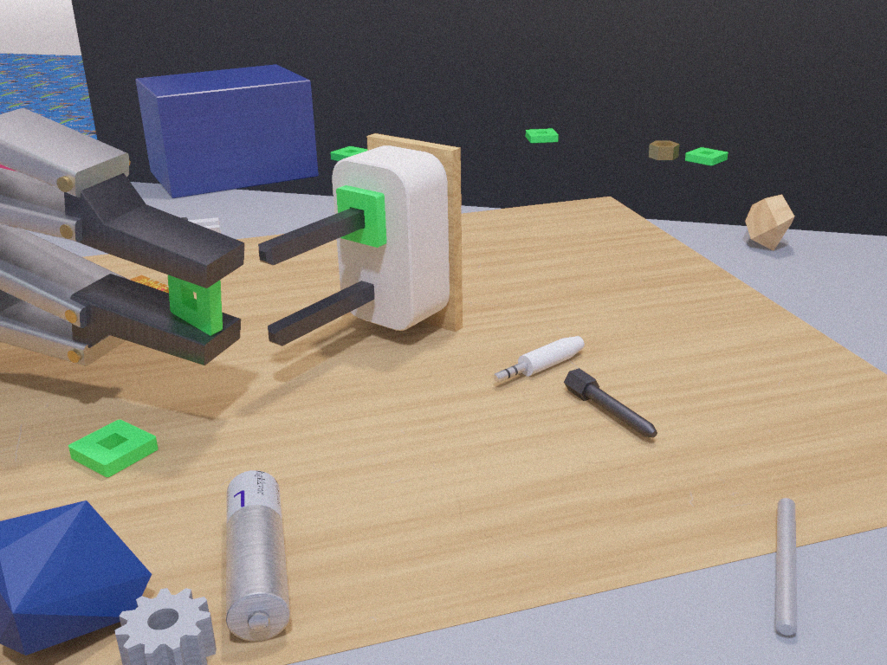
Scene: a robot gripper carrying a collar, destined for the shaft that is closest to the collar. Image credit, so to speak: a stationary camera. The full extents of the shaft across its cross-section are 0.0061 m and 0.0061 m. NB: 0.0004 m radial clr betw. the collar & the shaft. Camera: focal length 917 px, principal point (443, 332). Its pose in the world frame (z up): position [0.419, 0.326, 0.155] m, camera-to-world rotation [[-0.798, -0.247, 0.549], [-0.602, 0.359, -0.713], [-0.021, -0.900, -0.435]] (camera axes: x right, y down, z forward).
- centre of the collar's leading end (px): (201, 292)
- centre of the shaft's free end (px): (262, 256)
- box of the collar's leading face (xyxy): [178, 254, 223, 330]
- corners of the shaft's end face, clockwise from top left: (258, 250), (265, 252), (266, 261), (259, 259)
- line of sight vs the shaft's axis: 52°
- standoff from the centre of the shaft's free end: 23 mm
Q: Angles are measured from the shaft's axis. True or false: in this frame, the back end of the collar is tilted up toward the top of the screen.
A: False
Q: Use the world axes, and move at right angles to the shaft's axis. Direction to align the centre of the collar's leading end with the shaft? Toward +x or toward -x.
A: -x
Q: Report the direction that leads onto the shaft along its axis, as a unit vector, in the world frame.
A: [0.00, -1.00, 0.00]
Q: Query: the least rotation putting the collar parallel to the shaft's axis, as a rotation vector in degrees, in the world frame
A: [3, 0, 0]
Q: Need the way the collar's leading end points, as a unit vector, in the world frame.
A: [0.01, -1.00, 0.05]
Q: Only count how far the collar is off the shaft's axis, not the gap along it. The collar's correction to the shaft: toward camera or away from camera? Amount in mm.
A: Toward camera, 6 mm.
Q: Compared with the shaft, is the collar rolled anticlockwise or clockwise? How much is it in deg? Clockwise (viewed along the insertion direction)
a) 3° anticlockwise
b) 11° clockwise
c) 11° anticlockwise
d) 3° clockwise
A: b
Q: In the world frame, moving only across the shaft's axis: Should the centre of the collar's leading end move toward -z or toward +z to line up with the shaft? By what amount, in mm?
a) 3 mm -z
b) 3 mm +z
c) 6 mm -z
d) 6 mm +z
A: d
